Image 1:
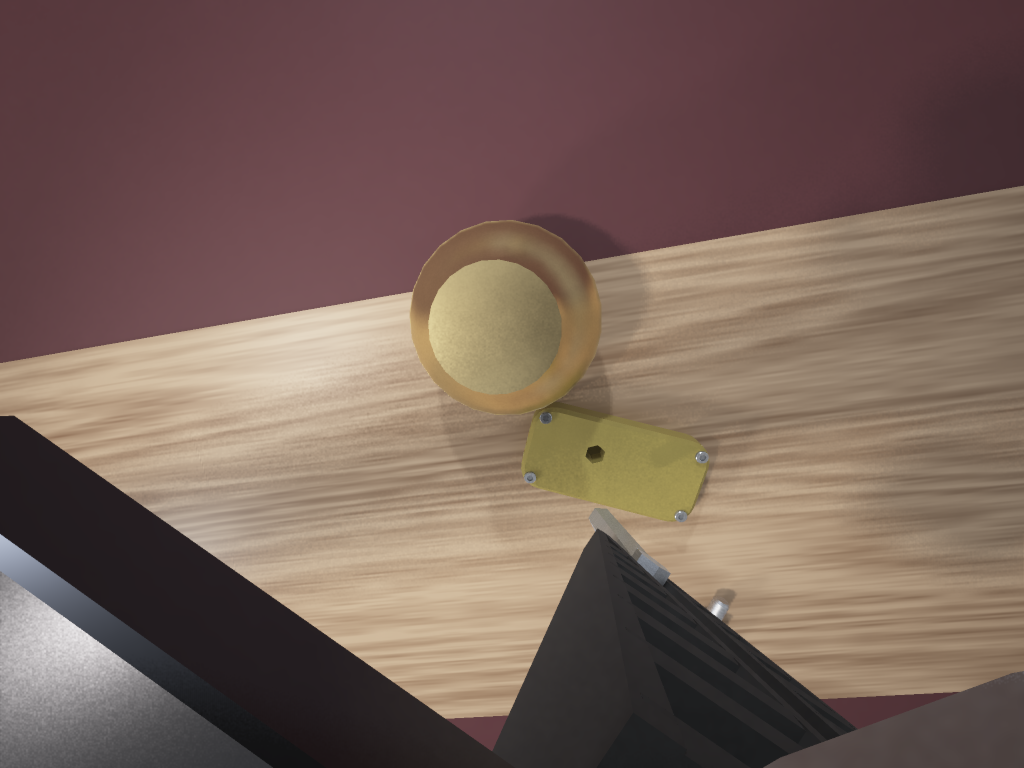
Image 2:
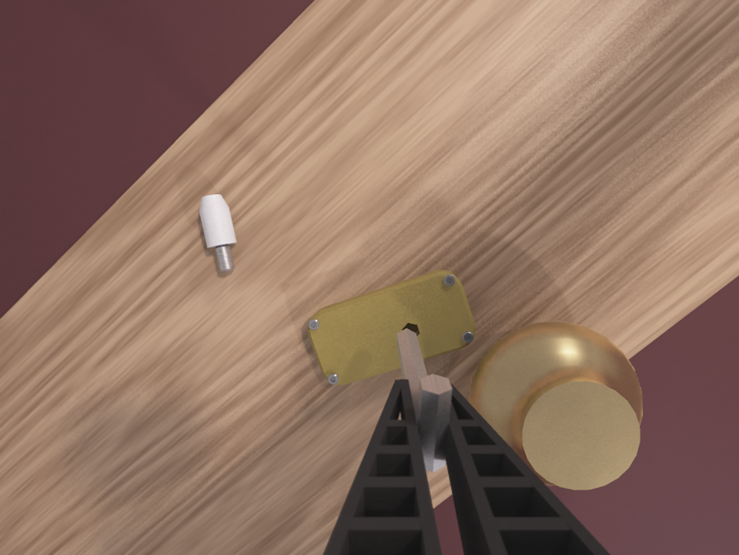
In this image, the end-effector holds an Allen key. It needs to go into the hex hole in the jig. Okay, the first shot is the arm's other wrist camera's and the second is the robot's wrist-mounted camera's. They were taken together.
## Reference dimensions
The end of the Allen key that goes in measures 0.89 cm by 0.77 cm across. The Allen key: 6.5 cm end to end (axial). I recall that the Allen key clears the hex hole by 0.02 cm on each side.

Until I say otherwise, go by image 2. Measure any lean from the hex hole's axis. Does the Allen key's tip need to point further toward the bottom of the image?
Yes
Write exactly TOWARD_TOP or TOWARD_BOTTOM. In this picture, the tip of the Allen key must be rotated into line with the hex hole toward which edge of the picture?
TOWARD_BOTTOM
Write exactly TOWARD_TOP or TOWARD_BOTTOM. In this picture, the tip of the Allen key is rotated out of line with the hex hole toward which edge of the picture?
TOWARD_TOP
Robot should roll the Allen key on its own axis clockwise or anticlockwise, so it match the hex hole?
anticlockwise
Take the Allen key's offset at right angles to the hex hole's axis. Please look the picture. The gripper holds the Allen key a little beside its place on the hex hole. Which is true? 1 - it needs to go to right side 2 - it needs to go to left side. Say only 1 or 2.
1
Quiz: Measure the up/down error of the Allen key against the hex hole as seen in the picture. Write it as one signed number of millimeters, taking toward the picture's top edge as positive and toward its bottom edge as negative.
+7.8 mm
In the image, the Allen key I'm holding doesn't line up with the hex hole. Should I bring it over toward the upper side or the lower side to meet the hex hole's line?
lower
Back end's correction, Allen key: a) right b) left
b
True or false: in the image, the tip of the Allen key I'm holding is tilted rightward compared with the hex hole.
False
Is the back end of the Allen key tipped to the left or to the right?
right
